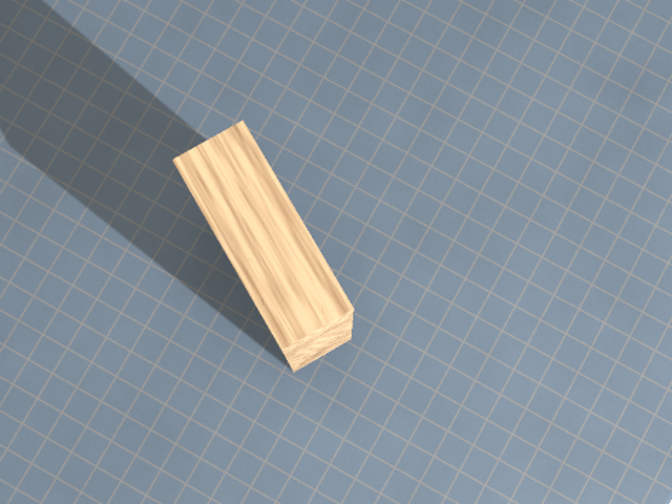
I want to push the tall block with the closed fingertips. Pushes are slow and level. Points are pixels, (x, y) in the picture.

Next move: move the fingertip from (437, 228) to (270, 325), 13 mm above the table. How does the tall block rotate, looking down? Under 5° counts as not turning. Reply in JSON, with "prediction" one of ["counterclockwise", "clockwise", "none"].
{"prediction": "clockwise"}
